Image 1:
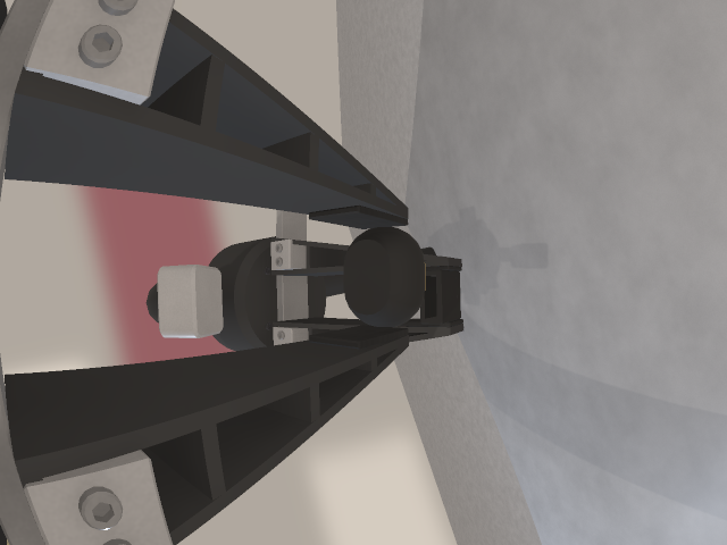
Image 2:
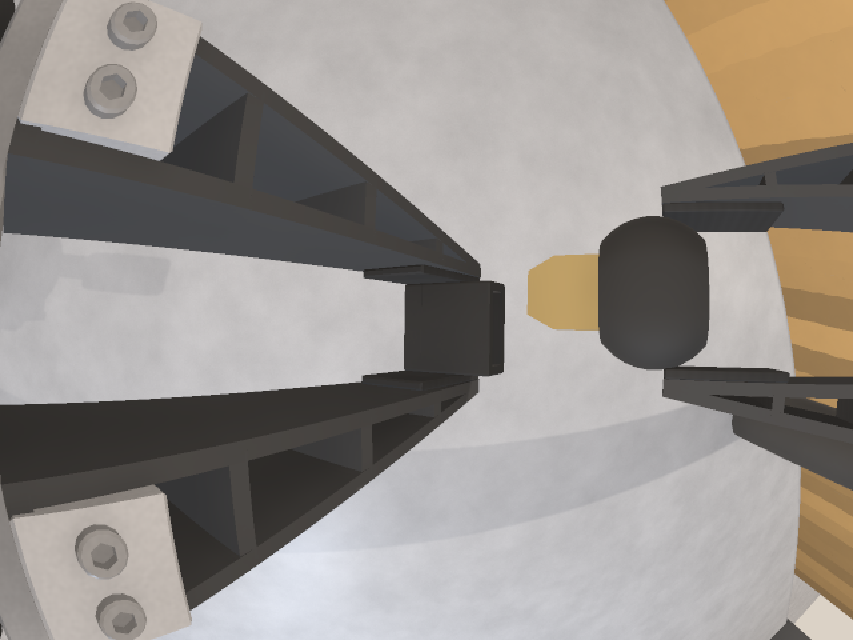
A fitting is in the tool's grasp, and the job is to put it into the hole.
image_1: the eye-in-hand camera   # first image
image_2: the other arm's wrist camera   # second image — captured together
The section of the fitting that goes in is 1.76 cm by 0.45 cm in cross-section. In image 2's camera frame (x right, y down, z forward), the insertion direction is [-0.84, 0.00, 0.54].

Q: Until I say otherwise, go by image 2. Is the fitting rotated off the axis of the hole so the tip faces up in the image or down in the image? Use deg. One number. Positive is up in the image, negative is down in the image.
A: 1

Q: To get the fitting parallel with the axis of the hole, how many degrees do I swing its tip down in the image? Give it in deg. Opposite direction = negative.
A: 1

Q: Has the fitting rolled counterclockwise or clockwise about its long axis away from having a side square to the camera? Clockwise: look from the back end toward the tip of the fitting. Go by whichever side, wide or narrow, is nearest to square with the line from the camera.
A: clockwise

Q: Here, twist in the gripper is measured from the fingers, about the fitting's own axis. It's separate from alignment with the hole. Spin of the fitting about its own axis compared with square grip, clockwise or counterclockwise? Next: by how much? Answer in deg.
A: 0°

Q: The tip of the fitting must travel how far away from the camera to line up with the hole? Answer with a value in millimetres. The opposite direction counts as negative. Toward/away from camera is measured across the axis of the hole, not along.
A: -0.8
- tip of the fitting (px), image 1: [422, 276]
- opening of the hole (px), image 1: [430, 297]
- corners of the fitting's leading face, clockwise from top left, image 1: [419, 264], [425, 264], [425, 289], [419, 289]
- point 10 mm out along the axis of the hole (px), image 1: [420, 298]
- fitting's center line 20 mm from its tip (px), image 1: [400, 277]
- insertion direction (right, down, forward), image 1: [0.56, 0.02, 0.83]
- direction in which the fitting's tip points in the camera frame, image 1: [0.56, 0.01, 0.83]
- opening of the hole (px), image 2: [497, 328]
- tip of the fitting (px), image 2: [529, 293]
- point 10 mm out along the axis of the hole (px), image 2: [535, 329]
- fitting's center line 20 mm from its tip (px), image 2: [609, 292]
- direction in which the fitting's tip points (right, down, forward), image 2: [-0.85, -0.02, 0.53]
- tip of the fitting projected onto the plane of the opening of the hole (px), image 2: [498, 294]
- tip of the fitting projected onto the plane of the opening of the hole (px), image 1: [430, 277]

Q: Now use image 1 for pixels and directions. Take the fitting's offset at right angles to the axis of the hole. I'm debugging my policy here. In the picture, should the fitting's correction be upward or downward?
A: Downward
